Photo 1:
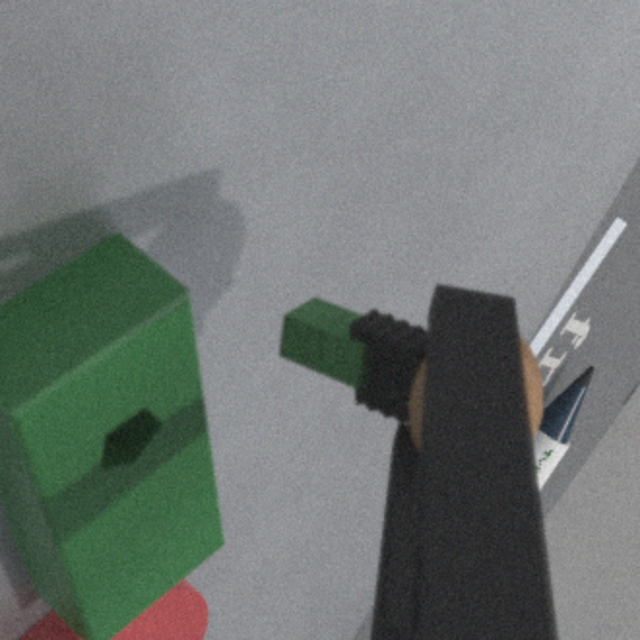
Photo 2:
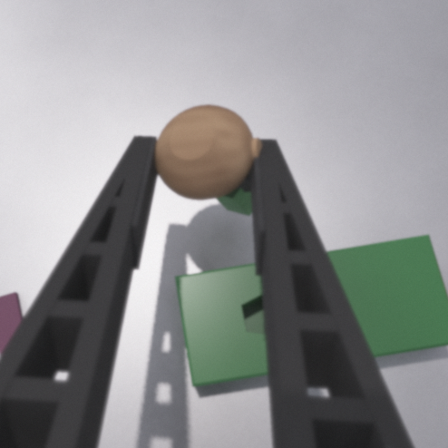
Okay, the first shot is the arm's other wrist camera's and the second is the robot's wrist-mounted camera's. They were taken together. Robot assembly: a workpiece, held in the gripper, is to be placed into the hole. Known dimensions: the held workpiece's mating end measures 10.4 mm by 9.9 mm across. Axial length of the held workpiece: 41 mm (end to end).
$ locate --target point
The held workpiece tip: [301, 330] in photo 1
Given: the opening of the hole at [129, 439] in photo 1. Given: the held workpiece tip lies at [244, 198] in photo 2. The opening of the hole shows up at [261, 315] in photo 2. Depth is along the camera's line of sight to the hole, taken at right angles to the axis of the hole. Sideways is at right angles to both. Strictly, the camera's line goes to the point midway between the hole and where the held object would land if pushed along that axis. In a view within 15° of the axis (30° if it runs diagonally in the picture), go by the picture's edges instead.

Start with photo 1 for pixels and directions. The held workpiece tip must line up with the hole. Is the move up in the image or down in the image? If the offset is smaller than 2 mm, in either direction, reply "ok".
down
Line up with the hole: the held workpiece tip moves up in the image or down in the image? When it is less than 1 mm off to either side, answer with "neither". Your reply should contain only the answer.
down
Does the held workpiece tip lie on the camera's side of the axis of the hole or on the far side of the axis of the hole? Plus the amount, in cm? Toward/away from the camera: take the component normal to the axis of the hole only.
1.33 cm to the far side
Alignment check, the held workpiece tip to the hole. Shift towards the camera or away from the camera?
towards
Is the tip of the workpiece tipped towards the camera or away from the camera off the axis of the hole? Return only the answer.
away
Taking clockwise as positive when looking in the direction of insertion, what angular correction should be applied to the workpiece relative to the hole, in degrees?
-12°
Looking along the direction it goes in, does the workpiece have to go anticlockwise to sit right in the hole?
Yes
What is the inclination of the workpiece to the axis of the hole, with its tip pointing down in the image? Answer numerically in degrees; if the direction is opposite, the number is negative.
12
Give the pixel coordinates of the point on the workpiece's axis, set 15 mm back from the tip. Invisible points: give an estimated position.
[377, 361]
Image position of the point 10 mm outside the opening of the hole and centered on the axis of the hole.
[178, 484]
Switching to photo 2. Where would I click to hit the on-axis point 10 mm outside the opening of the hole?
[265, 311]
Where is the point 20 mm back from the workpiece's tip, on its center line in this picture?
[221, 172]
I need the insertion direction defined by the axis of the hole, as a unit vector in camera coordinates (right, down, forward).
[0.07, 0.32, 0.95]
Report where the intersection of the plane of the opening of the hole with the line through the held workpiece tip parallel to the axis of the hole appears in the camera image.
[243, 199]
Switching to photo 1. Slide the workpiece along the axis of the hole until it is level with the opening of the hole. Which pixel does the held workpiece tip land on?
[294, 325]
